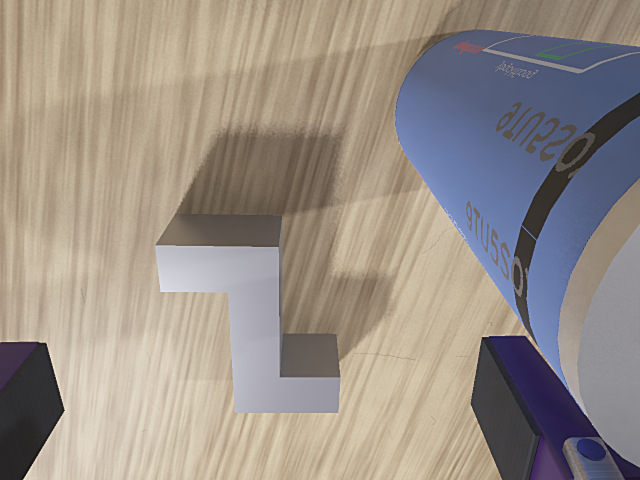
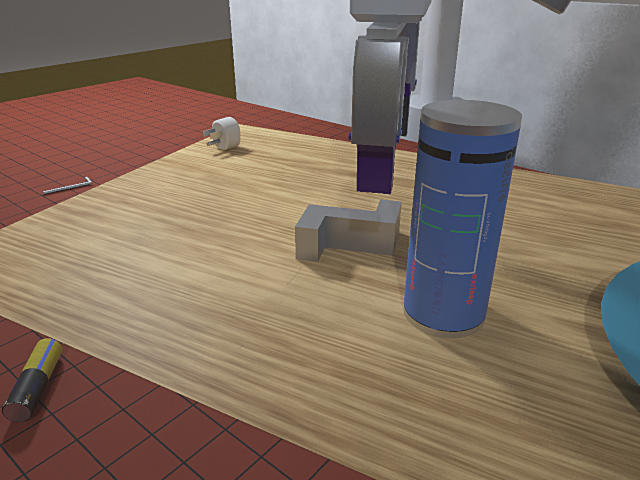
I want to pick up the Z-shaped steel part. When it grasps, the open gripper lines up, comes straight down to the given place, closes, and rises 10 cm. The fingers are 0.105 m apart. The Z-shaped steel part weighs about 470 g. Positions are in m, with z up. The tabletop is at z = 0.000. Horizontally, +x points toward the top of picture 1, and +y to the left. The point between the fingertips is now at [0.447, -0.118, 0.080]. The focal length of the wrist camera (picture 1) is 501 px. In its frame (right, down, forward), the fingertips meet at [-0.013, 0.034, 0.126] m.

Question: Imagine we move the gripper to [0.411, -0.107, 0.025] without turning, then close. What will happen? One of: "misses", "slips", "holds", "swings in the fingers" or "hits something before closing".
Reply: holds

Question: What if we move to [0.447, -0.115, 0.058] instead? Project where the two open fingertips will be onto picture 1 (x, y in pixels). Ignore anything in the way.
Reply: [80, 326] and [442, 322]
